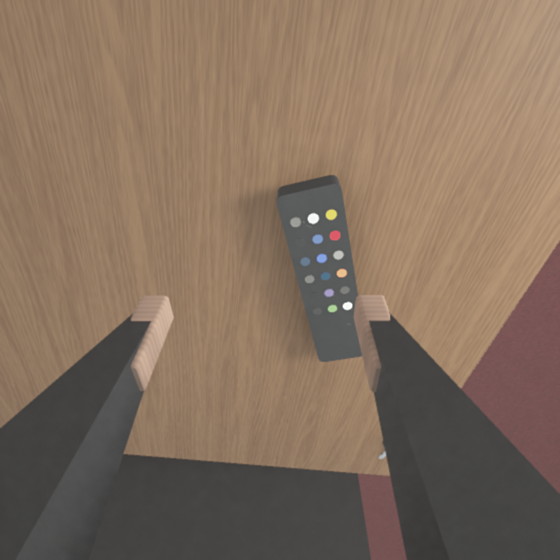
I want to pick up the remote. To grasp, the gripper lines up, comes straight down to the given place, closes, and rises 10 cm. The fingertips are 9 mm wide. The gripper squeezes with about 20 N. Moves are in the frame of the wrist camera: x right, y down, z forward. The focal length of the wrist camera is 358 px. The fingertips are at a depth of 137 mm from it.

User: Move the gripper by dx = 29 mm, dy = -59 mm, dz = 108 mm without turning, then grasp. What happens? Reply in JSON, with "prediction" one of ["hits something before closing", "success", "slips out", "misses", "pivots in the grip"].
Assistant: {"prediction": "success"}

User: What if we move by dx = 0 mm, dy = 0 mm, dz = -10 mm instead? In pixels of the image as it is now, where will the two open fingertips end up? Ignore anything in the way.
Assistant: (162, 309) and (360, 309)

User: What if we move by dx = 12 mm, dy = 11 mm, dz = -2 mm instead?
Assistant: (202, 337) and (388, 337)
